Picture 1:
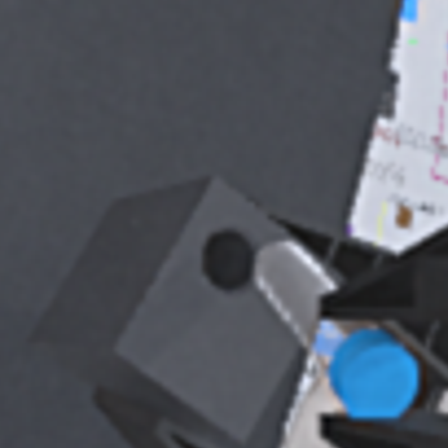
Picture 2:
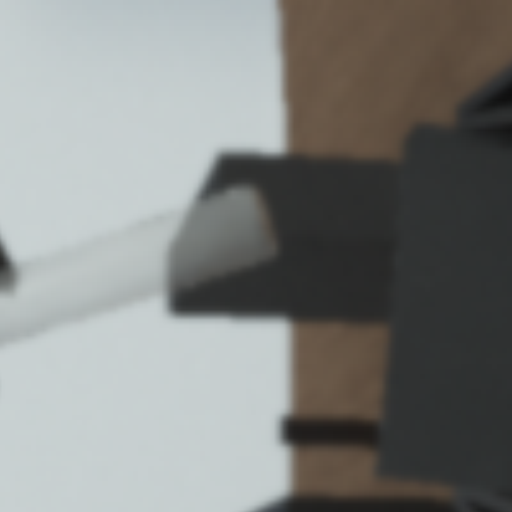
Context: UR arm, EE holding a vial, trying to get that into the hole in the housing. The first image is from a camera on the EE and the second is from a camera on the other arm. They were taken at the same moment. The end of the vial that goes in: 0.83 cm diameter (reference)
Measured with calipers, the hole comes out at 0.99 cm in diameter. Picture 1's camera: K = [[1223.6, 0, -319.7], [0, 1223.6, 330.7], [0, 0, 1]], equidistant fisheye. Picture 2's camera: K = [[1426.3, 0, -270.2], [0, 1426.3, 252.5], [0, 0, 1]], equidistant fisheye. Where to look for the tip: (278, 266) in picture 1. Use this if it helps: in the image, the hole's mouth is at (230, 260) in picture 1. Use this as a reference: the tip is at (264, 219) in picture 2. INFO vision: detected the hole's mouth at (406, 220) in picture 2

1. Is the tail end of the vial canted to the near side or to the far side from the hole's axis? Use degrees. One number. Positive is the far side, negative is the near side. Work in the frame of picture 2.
0
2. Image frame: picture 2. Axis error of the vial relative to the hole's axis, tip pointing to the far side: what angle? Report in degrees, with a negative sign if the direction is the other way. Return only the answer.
0
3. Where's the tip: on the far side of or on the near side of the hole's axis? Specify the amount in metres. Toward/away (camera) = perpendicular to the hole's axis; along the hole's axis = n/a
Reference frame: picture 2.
Near side, 0.0011 m
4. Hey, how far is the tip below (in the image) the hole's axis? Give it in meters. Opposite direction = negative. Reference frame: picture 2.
0.0011
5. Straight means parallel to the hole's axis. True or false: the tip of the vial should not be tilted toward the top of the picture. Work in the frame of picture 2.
True
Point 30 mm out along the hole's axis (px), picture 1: (323, 252)
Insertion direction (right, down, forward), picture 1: [-0.01, -0.02, 1.00]
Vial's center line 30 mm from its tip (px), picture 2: (20, 302)
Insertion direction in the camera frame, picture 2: [0.87, 0.08, -0.49]
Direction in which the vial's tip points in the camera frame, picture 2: [0.82, -0.31, -0.48]
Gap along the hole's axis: 0.0156 m
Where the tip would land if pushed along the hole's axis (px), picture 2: (404, 230)
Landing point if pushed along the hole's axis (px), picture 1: (233, 269)
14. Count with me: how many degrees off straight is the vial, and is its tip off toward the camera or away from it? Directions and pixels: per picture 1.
12 degrees, away from the camera.
